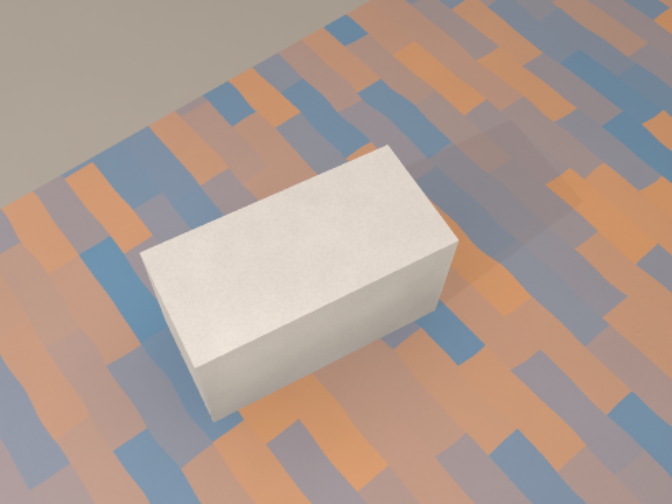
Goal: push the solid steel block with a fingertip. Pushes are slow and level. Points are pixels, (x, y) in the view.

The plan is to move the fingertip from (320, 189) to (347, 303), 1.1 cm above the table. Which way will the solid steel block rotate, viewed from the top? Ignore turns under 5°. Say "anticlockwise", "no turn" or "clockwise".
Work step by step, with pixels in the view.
In the view, it goes mostly down.
The center of mass is at (300, 284). Projected to the push's height, it's at (300, 301).
The push's line passes right of the center of mass.
Pushing down, right of the center of mass, turns it clockwise.
Answer: clockwise
